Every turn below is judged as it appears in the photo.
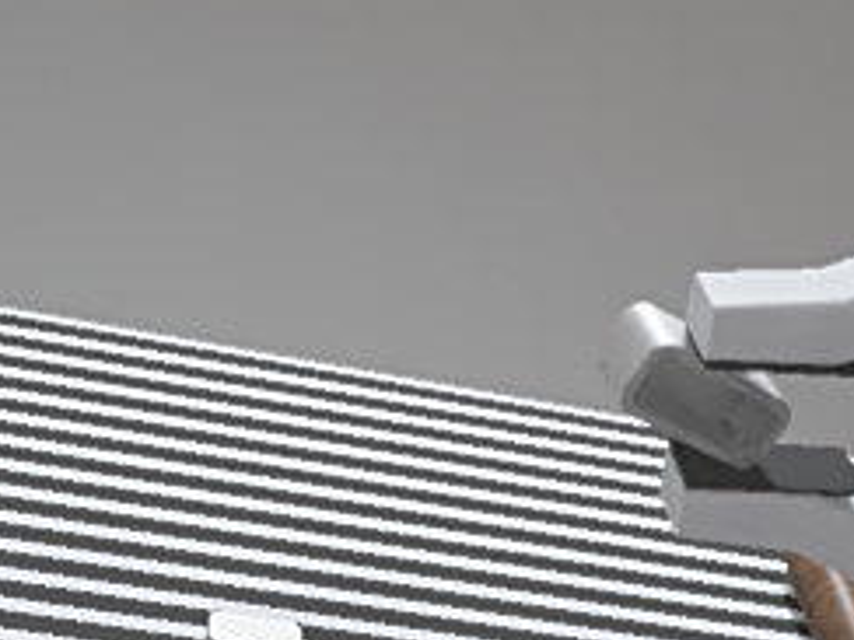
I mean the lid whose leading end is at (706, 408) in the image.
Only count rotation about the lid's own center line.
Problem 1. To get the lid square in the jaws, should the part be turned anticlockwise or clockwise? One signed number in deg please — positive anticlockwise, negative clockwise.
27.0

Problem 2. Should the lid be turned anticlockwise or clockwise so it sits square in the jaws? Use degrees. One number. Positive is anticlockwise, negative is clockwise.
27.0

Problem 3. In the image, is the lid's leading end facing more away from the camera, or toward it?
toward
